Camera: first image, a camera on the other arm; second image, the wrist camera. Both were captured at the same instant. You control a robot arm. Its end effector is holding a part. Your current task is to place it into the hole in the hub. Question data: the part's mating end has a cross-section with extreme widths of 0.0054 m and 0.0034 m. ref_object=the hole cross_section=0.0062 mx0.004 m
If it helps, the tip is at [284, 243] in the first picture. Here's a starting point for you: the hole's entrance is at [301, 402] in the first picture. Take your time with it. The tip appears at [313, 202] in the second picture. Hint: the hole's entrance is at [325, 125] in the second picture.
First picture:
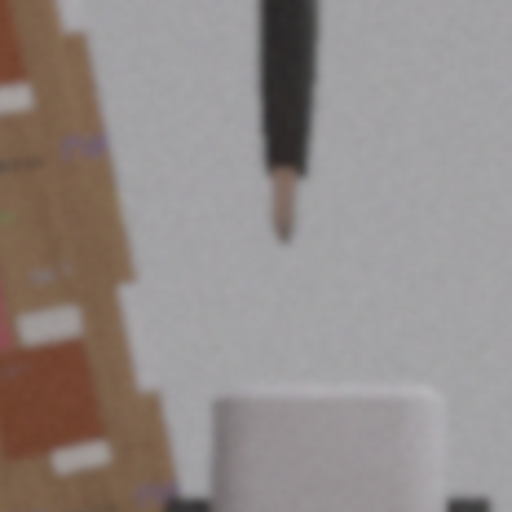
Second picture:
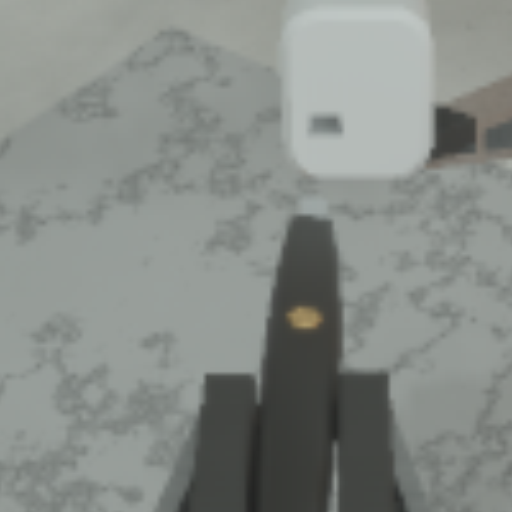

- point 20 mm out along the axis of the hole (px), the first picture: [303, 270]
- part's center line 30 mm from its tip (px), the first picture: [288, 59]
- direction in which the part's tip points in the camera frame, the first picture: [0.00, 0.98, -0.21]
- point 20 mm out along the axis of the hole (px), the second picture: [322, 173]
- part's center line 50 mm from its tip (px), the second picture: [300, 377]
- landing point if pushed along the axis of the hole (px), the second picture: [317, 141]
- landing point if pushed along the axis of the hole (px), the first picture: [282, 403]

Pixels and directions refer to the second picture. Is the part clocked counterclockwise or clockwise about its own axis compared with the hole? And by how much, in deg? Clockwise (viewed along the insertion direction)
Hard to tell from this view: probably between 35° clockwise and 3° counterclockwise. I'd look again from closer, or from another side.

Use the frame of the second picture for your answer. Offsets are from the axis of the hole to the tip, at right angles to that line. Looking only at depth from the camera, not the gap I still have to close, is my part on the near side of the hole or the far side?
It's on the far side.

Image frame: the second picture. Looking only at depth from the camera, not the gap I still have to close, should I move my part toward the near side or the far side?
Toward the near side.
